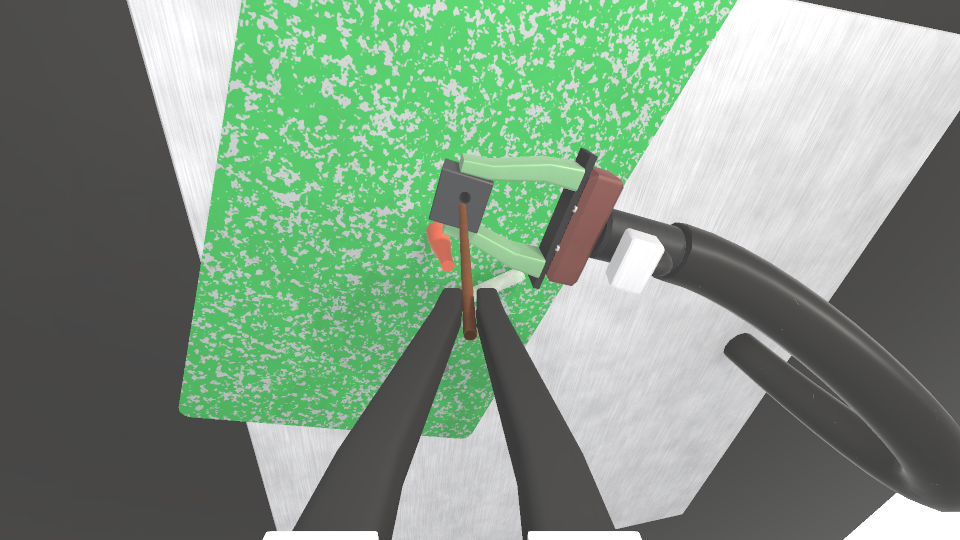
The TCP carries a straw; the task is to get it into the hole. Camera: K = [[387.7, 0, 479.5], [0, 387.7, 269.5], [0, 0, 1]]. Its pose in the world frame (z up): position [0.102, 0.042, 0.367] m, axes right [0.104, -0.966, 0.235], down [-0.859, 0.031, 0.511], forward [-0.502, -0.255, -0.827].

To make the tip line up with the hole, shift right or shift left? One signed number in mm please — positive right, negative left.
1.1
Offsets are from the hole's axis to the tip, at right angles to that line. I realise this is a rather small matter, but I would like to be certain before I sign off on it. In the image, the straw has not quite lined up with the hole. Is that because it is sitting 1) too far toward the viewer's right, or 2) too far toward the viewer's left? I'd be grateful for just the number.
2
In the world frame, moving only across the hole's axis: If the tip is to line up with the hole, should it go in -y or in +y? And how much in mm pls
-y, 1.1 mm
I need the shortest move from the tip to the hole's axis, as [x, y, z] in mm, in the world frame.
[0.6, -1.1, 0.2]
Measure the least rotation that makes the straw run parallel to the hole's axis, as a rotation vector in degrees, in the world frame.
[-3, 0, 0]
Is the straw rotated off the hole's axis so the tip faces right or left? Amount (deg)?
Left, 3°
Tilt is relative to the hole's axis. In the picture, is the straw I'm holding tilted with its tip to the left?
Yes
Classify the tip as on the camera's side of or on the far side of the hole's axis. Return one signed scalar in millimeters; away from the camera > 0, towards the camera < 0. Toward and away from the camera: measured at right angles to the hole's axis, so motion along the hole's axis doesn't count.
0.7
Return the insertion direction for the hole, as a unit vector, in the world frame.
[-0.04, -0.24, -0.97]
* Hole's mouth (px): (464, 197)
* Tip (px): (462, 206)
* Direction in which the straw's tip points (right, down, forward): [-0.06, -0.47, 0.88]
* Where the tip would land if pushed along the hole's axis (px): (463, 198)
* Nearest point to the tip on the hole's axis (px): (463, 206)
